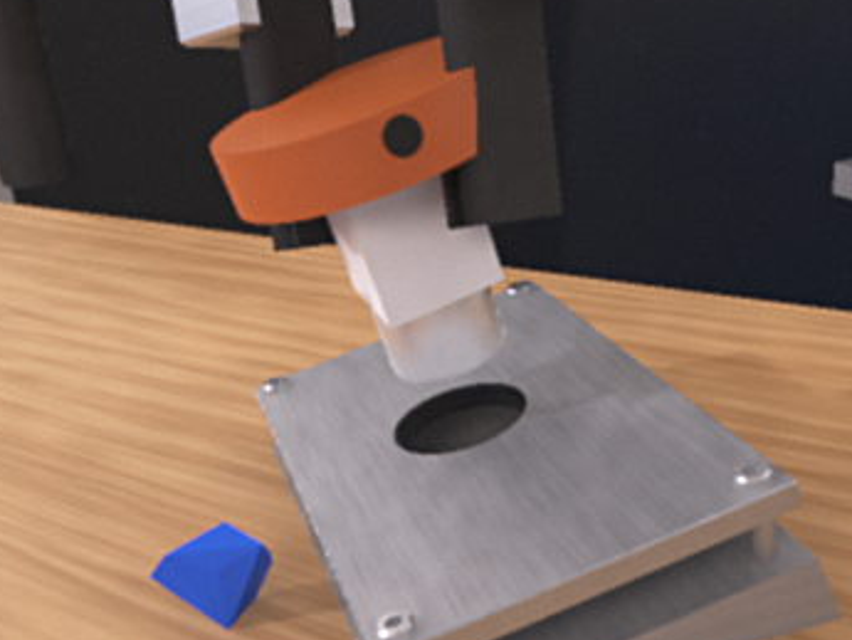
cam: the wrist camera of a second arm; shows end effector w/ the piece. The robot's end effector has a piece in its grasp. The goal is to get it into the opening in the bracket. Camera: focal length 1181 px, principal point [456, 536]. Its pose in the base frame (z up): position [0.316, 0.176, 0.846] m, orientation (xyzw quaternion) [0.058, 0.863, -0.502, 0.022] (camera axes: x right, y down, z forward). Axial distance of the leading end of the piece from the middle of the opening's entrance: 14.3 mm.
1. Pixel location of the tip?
[451, 354]
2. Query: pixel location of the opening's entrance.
[459, 417]
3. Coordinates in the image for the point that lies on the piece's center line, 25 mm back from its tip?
[410, 244]
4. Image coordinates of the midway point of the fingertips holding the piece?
[411, 234]
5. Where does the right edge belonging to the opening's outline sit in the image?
[522, 397]
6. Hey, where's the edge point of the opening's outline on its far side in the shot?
[451, 390]
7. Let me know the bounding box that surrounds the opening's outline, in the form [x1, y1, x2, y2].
[397, 384, 523, 452]
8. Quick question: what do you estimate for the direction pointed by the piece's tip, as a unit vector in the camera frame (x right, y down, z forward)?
[0.32, 0.80, 0.51]
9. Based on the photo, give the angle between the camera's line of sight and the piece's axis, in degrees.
68
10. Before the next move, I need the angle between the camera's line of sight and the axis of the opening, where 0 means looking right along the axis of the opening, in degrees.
64
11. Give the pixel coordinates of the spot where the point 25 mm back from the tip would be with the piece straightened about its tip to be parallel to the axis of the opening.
[417, 242]
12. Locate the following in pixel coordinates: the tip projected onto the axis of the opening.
[441, 358]
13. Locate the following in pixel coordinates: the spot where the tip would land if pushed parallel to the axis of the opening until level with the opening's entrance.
[468, 413]
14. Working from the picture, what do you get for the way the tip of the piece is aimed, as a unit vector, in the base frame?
[-0.23, -0.02, -0.97]
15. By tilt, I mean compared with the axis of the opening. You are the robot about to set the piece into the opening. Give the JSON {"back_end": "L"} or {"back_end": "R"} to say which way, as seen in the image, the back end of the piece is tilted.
{"back_end": "L"}
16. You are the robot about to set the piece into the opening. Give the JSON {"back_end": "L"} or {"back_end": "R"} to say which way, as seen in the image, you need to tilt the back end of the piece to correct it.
{"back_end": "R"}
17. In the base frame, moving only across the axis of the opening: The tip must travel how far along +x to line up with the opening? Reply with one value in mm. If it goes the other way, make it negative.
+2.1
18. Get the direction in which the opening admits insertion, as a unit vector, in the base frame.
[-0.18, -0.04, -0.98]
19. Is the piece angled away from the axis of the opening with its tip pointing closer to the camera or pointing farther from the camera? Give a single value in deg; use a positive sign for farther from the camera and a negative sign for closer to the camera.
-1
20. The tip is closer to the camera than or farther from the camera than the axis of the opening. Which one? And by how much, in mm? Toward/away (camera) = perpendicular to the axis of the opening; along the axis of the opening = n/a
0.6 mm farther
